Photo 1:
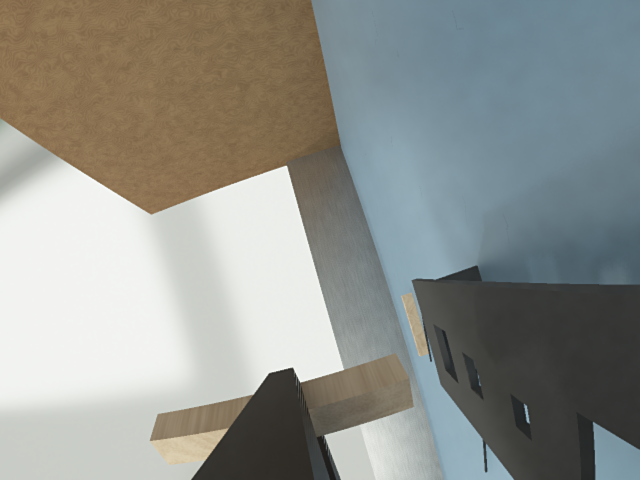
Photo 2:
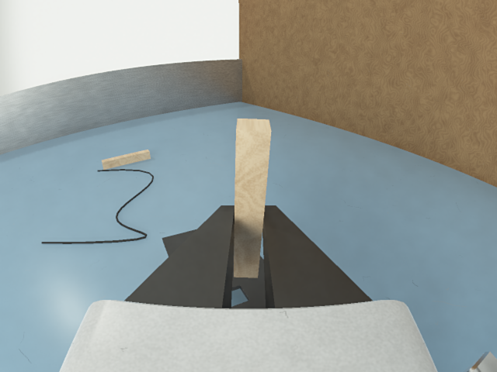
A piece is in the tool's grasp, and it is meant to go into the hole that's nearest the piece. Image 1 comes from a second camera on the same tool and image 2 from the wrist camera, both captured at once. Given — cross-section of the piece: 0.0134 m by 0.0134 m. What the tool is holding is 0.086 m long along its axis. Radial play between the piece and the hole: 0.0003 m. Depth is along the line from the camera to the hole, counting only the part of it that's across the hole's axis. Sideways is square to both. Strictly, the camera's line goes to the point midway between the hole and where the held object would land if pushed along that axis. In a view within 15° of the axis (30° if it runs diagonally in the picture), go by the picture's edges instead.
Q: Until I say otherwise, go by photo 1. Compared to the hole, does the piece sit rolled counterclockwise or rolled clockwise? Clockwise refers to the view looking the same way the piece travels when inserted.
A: Clockwise
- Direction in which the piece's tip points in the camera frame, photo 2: [-0.04, 0.84, 0.53]
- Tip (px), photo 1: (404, 379)
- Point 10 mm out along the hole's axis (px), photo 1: (445, 385)

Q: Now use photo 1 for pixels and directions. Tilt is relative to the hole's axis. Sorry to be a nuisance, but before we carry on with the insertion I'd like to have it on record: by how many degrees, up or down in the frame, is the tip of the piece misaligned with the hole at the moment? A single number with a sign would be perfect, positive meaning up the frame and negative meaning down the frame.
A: +2°

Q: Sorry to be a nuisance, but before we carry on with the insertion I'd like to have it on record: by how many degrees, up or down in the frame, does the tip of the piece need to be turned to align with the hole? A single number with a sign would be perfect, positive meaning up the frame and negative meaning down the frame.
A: -2°
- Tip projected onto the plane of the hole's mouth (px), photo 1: (469, 357)
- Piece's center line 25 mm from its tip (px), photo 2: (247, 237)
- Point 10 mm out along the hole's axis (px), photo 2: (233, 285)
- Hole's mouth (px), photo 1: (472, 375)
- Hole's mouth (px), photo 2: (234, 295)
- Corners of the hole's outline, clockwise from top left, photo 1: (462, 352), (474, 361), (483, 400), (471, 388)
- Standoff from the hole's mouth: 23 mm

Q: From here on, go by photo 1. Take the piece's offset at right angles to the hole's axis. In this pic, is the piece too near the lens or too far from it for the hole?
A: Too near

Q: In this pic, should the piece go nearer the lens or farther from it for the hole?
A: Farther

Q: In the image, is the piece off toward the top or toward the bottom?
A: Top

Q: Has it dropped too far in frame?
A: No
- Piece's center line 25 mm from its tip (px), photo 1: (330, 403)
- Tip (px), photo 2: (245, 268)

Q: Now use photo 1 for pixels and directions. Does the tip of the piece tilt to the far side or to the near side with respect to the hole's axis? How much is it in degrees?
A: 5° to the far side
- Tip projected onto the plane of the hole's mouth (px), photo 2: (246, 293)

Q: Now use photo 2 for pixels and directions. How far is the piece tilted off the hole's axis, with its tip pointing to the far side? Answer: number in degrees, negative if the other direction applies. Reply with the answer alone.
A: 5

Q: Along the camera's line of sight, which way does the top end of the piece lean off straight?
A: Toward the camera

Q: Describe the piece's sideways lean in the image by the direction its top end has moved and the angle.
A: Right, 2°

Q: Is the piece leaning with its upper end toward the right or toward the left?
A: Its upper end is leaning toward the right.

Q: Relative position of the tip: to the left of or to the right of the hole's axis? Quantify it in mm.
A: 7 mm right
